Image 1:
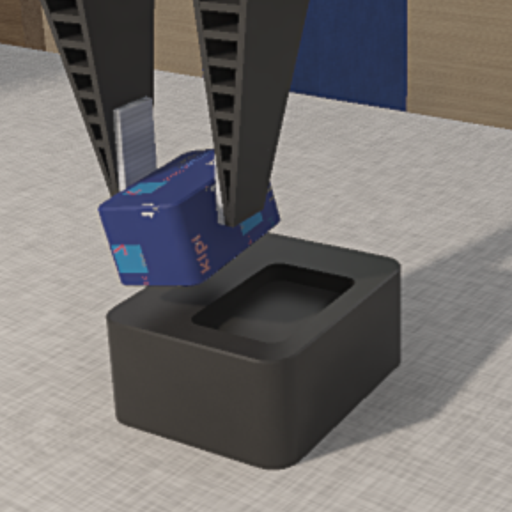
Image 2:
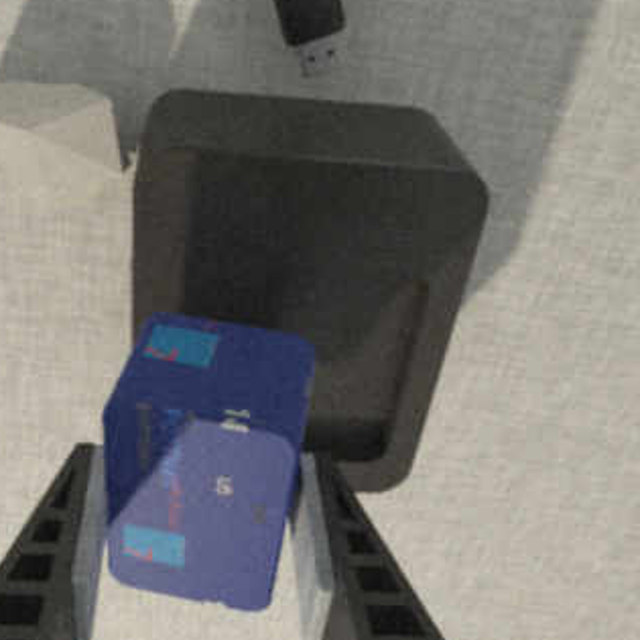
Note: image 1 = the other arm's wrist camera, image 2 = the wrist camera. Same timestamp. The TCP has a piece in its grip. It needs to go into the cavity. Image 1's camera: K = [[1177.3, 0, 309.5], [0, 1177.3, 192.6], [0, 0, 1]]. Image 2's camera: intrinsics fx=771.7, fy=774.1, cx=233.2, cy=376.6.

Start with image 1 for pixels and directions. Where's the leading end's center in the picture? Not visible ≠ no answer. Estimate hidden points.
(203, 252)

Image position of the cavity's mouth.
(275, 300)

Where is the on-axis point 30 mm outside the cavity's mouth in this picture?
(271, 205)

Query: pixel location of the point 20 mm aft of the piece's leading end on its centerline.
(185, 190)

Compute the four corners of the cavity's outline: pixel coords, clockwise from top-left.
(184, 321), (273, 260), (361, 279), (278, 345)

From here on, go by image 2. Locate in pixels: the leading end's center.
(221, 421)

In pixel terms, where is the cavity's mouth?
(331, 372)

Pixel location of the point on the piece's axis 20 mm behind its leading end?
(199, 499)

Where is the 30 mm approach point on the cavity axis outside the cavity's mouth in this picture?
(354, 474)

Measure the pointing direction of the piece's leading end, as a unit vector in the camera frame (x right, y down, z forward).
[0.18, -0.62, 0.76]

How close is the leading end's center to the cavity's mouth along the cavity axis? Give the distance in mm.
12.5 mm

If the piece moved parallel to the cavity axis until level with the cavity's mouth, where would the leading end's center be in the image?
(220, 382)

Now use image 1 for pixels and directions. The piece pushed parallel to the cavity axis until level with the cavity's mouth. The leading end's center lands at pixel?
(206, 290)

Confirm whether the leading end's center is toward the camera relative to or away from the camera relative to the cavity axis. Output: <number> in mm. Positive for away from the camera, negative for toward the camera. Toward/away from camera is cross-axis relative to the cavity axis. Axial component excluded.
9.5

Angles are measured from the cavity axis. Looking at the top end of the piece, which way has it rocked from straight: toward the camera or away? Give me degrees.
Away from the camera, 3°

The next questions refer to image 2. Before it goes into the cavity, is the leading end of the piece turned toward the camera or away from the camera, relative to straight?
toward

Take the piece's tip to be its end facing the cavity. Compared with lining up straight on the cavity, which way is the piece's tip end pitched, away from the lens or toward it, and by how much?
Toward the lens, 2°
